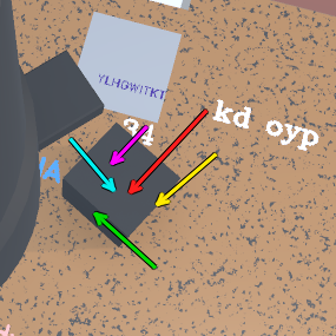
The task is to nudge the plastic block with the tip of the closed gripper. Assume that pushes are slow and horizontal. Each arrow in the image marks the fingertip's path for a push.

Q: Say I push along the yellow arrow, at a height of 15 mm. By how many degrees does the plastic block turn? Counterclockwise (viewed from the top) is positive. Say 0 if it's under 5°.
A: -22
